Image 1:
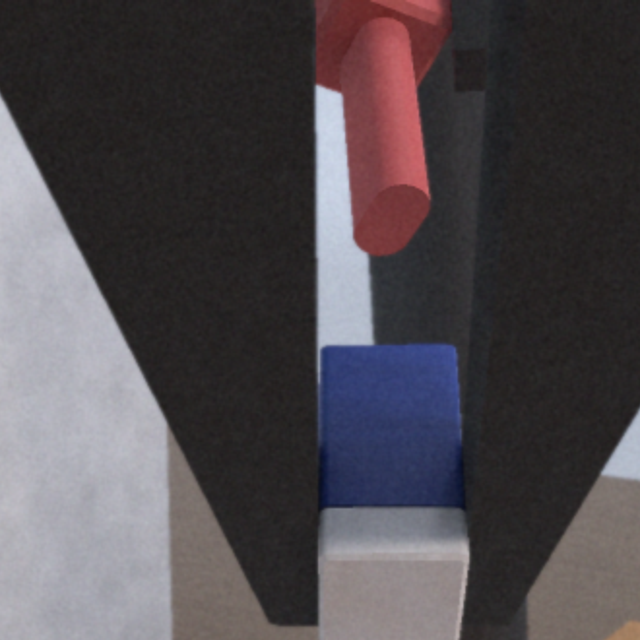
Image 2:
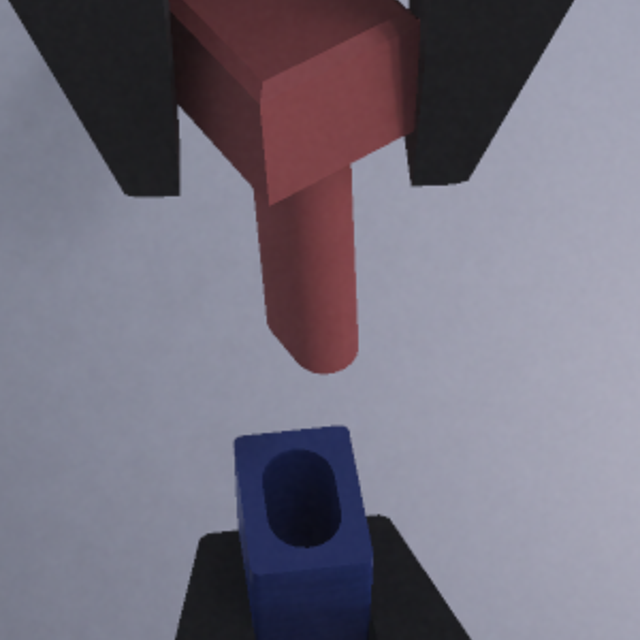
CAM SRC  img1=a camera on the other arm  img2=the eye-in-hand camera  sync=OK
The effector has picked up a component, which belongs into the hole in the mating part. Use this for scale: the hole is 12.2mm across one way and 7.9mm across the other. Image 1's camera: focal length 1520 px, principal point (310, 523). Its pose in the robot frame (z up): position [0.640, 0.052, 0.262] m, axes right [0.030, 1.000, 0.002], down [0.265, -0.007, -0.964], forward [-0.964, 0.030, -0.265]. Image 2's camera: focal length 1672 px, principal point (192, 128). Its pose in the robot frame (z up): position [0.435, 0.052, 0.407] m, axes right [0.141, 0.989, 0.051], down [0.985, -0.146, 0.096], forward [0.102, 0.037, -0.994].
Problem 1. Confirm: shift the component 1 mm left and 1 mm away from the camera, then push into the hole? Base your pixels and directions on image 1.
Not yet. That move goes the wrong way. Swing the component's back end 3° right, pivoting on its leading end. Twist it 26° clockwise, as seen from its back end. Shift the component 1 mm left and 1 mm towards the camera. Then guide it straight in.
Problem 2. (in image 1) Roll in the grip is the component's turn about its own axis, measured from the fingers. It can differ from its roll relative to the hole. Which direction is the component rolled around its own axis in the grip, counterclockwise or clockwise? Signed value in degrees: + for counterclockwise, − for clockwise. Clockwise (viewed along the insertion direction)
30
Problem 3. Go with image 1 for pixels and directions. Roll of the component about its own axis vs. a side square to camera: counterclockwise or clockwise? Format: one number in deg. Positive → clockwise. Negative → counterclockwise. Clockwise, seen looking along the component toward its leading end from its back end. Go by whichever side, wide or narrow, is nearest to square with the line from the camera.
-32
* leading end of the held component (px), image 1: (391, 220)
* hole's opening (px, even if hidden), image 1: (385, 403)
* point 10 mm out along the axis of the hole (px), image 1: (383, 328)
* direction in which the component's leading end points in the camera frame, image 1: [0.04, 0.81, -0.58]
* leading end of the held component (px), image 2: (312, 332)
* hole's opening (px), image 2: (301, 497)
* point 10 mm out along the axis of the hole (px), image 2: (301, 443)
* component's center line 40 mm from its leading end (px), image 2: (289, 19)
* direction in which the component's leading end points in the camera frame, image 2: [0.10, 0.70, 0.71]
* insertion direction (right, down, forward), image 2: [0.05, 0.71, 0.71]
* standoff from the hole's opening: 27 mm
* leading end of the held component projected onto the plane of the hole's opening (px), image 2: (311, 487)
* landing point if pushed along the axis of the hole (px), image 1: (397, 411)
